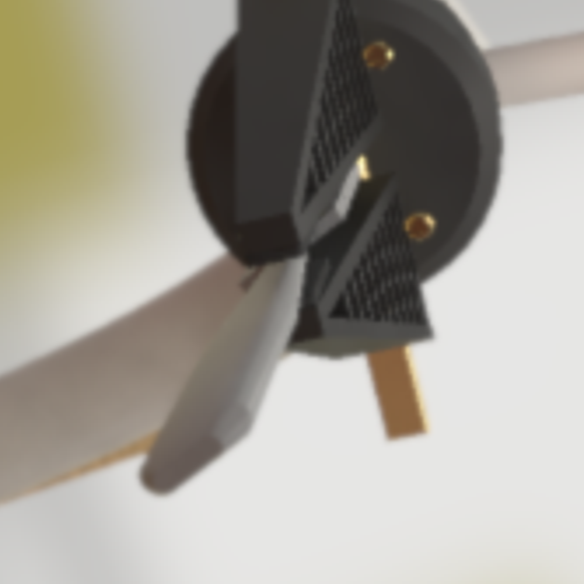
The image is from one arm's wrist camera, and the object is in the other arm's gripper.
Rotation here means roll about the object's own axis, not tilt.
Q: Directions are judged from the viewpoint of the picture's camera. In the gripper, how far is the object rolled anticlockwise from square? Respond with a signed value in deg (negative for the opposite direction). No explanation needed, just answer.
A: 25

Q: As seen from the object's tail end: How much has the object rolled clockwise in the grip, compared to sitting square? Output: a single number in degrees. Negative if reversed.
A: 25

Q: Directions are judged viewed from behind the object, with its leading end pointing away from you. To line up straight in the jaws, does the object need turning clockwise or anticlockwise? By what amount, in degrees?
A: anticlockwise, 25°

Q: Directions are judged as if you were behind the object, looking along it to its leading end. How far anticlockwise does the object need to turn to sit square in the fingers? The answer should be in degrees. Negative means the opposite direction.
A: 25
